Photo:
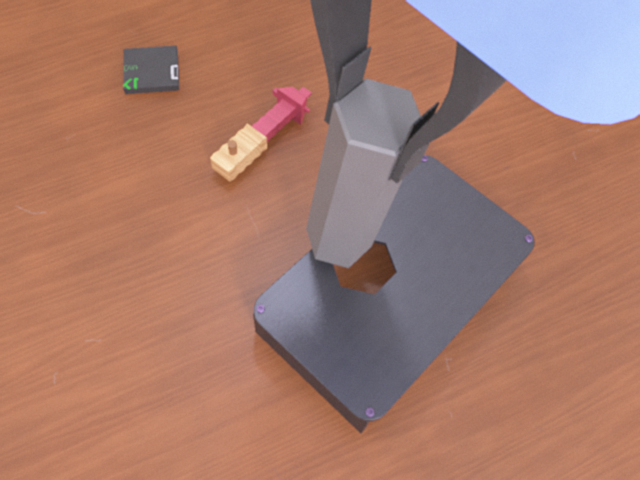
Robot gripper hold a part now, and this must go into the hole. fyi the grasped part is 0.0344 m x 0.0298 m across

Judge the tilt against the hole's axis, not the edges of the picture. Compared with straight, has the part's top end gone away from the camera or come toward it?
Toward
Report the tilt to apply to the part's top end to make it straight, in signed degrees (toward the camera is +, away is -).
-2°
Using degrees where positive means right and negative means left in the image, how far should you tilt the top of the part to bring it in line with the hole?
-4°
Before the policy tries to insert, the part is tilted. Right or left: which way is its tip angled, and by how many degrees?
Left, 4 degrees
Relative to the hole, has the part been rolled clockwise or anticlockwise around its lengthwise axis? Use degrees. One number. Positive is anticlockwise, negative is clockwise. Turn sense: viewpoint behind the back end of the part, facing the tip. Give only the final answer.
0
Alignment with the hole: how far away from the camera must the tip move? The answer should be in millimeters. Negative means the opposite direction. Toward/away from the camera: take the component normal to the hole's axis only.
-9
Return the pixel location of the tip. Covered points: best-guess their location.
(338, 238)
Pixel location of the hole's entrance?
(363, 264)
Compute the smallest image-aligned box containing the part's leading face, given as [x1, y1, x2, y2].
[309, 212, 367, 265]
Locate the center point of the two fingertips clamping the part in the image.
(370, 144)
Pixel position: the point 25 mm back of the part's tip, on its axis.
(345, 216)
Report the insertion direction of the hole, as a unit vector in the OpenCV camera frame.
[-0.04, 0.46, 0.89]
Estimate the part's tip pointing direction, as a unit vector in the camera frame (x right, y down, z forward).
[-0.11, 0.41, 0.91]
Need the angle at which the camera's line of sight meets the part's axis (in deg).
26
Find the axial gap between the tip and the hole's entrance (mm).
4
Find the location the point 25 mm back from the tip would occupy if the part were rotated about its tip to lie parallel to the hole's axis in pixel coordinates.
(342, 213)
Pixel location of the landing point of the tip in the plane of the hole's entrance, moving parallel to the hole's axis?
(337, 242)
